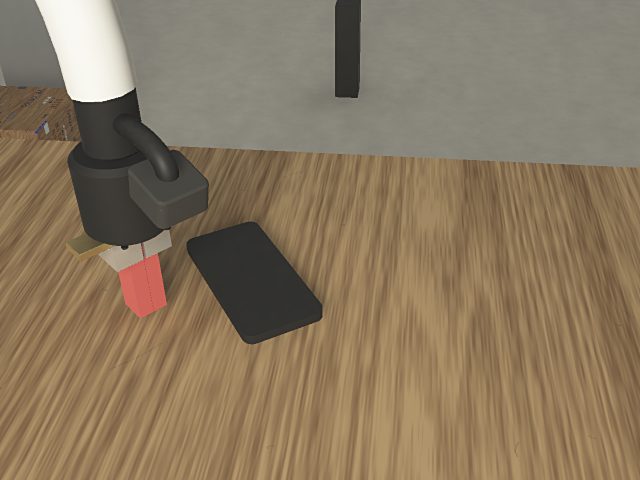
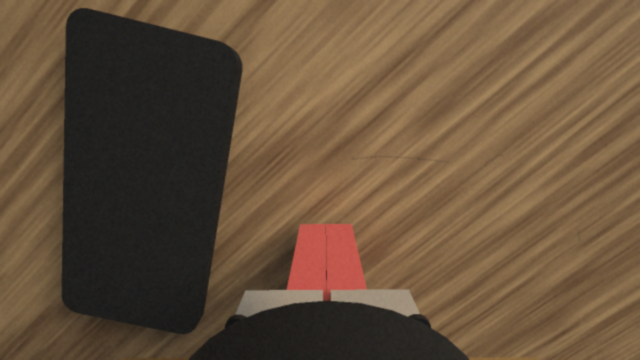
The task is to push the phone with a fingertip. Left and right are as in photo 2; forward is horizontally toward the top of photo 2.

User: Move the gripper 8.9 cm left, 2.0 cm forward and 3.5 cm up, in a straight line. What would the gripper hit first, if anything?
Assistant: Nothing

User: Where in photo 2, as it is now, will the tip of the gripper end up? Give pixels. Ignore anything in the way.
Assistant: (61, 238)
